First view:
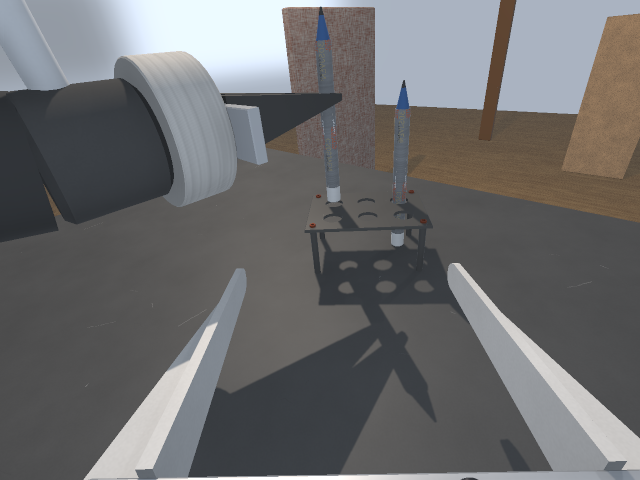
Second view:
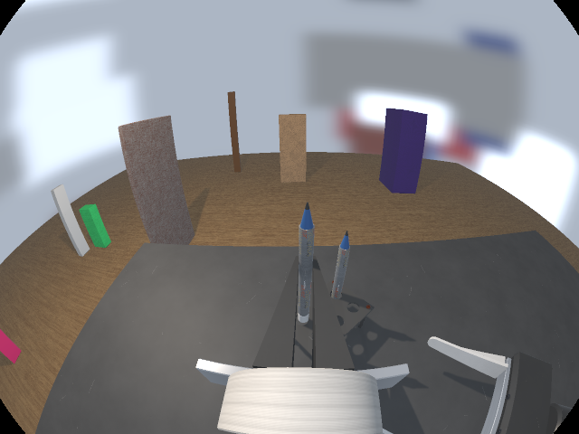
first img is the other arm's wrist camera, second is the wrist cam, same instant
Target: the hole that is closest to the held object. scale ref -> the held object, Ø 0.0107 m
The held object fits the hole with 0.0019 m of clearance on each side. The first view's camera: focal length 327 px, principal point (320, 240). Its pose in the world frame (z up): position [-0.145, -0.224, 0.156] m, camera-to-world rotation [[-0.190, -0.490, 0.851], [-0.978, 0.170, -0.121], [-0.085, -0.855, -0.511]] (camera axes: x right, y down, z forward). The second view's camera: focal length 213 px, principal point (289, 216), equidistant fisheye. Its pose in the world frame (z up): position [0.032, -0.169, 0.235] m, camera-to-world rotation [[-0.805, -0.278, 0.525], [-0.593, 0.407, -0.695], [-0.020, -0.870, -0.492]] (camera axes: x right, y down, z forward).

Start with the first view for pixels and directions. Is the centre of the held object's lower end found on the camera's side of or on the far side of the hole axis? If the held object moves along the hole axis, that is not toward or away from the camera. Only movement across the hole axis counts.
Camera's side
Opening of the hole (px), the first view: (334, 203)
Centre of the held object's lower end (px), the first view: (334, 200)
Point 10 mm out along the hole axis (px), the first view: (333, 192)
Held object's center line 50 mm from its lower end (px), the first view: (329, 138)
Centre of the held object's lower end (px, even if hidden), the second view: (303, 319)
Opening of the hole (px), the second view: (301, 319)
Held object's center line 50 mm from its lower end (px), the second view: (304, 287)
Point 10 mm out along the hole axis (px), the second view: (301, 314)
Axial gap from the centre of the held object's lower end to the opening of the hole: 3.7 mm
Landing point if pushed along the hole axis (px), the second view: (303, 320)
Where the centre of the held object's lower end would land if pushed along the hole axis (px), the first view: (334, 204)
